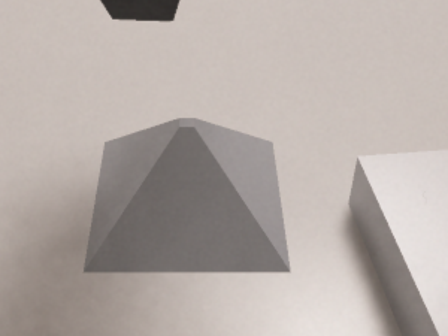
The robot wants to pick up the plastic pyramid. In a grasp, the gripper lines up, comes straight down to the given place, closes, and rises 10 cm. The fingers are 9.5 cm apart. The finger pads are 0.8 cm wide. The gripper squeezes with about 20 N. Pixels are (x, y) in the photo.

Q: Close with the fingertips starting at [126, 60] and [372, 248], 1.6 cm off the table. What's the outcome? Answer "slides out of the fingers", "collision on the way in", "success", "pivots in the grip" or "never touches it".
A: slides out of the fingers
